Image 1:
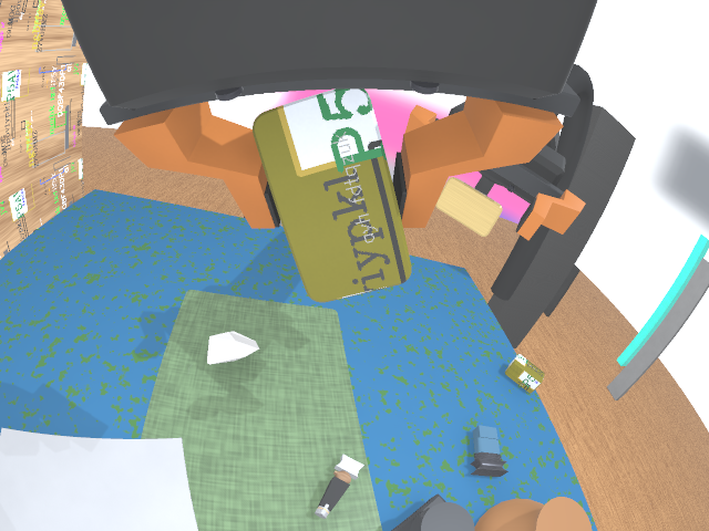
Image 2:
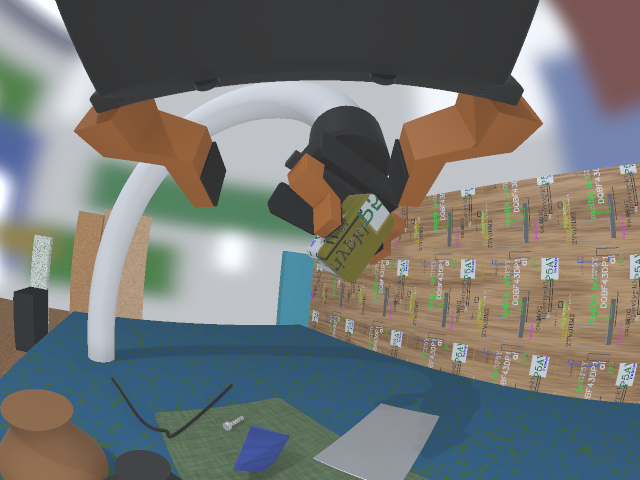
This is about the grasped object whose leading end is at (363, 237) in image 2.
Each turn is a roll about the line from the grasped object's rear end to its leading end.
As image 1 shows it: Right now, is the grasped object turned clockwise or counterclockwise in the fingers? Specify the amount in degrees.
15° counterclockwise
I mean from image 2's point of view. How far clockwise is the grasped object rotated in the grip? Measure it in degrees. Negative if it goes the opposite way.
15
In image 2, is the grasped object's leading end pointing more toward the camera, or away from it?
toward
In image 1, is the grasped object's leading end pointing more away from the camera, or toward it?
away
